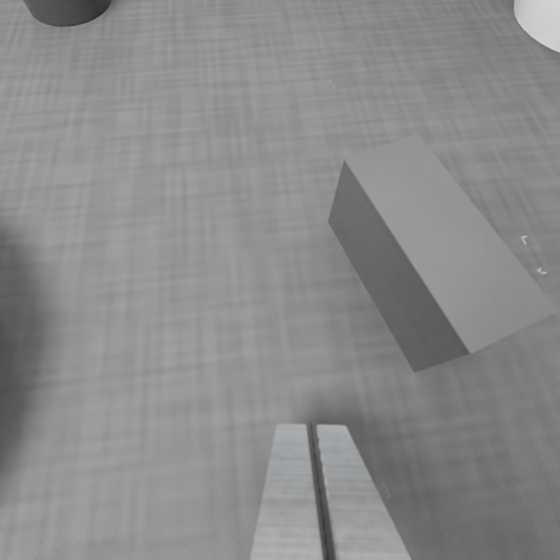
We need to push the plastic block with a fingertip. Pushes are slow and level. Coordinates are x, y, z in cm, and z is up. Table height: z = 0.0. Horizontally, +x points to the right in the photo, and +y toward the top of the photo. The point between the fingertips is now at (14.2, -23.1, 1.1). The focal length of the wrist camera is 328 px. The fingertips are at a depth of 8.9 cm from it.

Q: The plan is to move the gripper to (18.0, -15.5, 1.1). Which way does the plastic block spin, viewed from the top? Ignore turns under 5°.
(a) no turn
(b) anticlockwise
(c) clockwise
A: c
